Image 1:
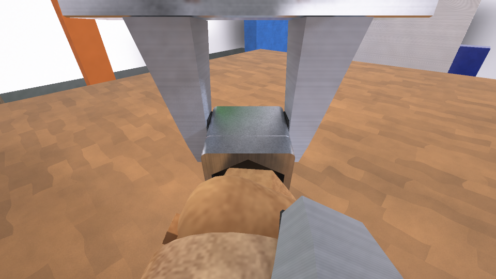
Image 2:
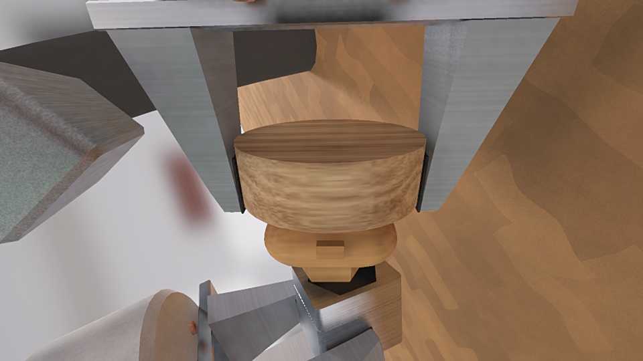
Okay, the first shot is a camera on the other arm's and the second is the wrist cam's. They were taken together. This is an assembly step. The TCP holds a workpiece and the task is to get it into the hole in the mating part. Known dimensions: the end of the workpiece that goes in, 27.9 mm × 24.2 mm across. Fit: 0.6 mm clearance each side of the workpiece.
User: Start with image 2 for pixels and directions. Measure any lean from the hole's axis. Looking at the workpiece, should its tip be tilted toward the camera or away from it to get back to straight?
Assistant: toward
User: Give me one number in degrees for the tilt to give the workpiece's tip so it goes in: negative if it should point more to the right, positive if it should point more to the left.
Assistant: -4°
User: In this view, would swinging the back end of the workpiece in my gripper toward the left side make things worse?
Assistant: No
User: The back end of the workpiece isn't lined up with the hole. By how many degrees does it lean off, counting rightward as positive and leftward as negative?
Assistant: +4°
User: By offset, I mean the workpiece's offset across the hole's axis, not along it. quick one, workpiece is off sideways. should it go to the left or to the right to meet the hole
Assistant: to the right
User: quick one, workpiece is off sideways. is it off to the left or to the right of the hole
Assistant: to the left
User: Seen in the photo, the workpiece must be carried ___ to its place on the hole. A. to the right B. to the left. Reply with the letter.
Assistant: A
